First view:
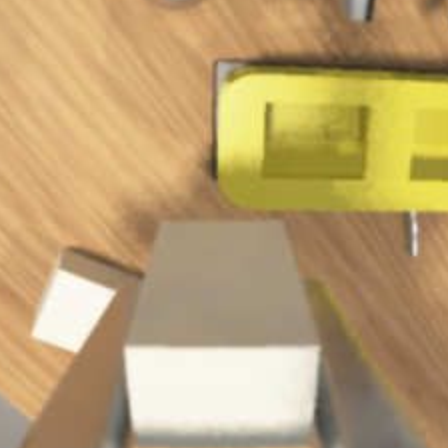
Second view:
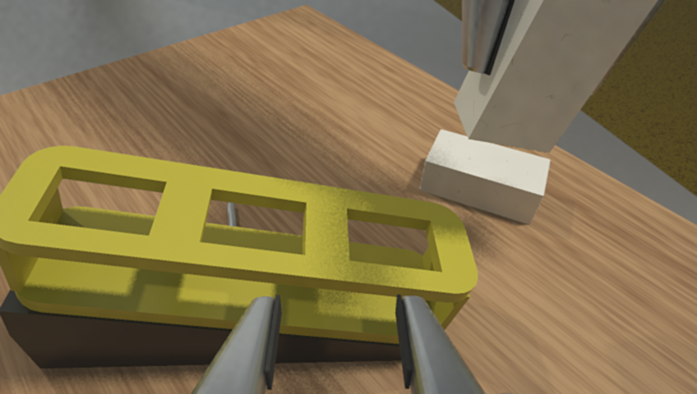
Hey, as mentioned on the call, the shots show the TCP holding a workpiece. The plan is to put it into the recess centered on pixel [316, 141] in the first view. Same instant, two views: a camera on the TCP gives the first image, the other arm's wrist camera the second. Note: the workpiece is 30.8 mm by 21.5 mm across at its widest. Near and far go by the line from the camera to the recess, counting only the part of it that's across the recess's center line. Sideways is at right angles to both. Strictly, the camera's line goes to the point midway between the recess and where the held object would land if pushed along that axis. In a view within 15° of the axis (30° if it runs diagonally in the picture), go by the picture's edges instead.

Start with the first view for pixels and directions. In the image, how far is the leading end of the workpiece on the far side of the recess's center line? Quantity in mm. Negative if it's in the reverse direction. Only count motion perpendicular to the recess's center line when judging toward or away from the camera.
12.9

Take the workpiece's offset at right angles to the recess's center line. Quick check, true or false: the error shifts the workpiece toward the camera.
False

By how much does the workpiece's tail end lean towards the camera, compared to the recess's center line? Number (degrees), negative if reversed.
0

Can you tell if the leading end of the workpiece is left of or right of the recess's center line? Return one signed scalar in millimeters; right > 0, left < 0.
-35.3

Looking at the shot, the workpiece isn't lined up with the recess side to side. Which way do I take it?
Right
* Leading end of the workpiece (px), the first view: [221, 259]
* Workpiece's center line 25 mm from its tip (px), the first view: [222, 303]
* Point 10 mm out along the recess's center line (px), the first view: [321, 148]
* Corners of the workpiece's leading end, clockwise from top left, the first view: [161, 219], [282, 219], [279, 295], [164, 295]
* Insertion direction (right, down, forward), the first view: [-0.02, -0.23, 0.97]
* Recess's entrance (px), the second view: [393, 239]
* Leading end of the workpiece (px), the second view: [499, 127]
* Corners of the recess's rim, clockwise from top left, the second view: [346, 208], [430, 220], [442, 272], [349, 260]
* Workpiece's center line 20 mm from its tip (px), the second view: [528, 79]
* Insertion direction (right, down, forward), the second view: [-0.25, 0.69, 0.67]
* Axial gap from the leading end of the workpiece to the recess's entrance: 39.9 mm
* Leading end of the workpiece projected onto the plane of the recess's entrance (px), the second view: [454, 204]
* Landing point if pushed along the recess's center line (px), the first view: [221, 210]

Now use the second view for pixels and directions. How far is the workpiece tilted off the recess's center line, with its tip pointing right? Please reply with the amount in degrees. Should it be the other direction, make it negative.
0
